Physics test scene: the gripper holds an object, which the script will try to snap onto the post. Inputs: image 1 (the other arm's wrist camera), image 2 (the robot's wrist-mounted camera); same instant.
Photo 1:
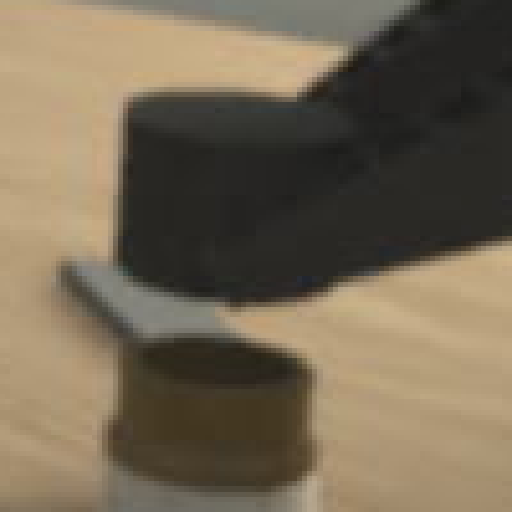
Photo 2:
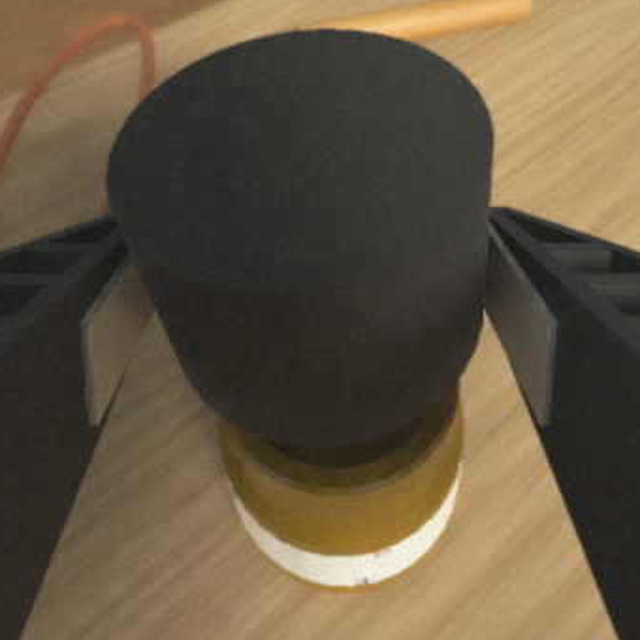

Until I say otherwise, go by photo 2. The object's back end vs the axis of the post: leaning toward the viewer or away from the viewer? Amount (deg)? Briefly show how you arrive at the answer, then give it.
If it were straight, the object would be seen about 36° from end-on
It's seen about 37° from end-on
Its back end leans 37 - 36 = 1° away from the viewer, so its leading end points toward the viewer
=> away, 1°
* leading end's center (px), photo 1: [225, 268]
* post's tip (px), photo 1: [216, 362]
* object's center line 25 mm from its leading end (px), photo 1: [236, 138]
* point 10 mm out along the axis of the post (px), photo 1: [221, 311]
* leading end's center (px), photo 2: [326, 295]
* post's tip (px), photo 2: [336, 367]
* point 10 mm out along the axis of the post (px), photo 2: [334, 330]
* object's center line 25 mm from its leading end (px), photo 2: [302, 163]
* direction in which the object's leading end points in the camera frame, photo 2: [0.11, 0.75, 0.65]
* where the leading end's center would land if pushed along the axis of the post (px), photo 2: [332, 367]
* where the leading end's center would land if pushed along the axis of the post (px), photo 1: [217, 363]

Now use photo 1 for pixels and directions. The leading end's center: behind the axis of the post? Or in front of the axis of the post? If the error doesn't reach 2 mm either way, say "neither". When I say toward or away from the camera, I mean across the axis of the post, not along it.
neither
